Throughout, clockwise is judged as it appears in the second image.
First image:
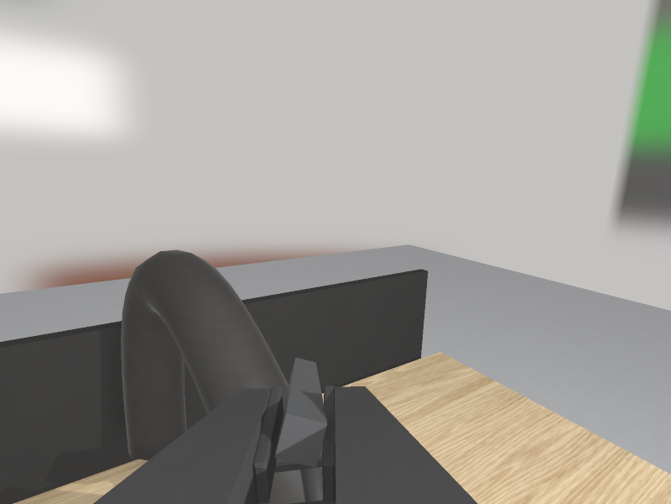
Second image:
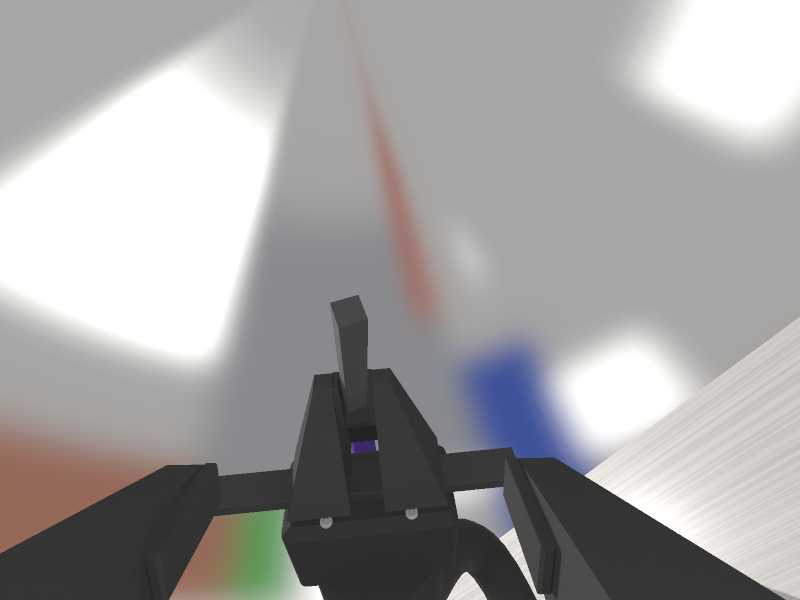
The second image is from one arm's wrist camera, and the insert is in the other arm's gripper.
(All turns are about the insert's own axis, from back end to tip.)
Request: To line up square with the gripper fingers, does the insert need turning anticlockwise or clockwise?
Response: Clockwise
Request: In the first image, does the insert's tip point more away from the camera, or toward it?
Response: Away
